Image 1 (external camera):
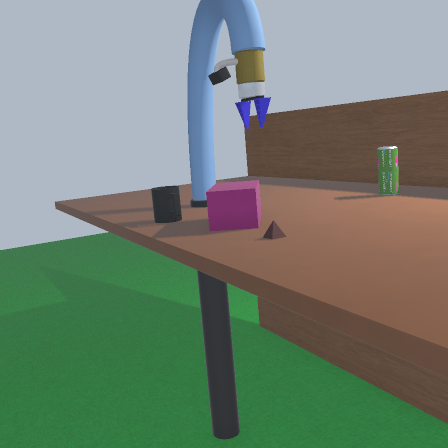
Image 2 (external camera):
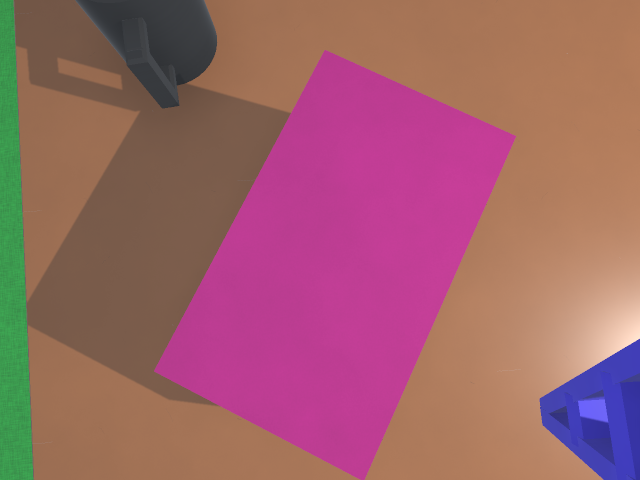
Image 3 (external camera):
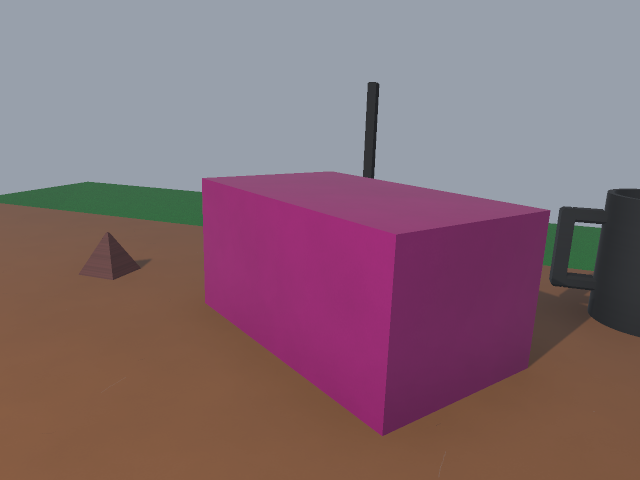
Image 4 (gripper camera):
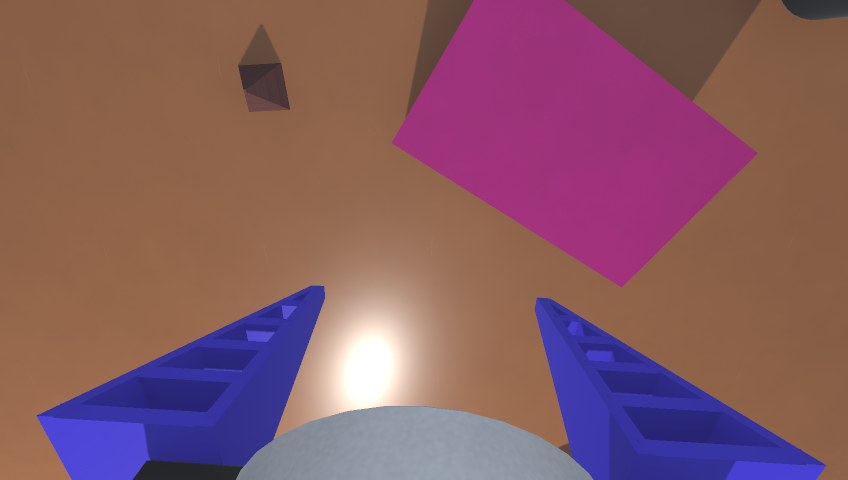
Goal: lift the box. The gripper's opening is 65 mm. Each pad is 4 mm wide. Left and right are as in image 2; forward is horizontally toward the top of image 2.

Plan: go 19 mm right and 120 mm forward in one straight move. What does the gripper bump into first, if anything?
Nothing
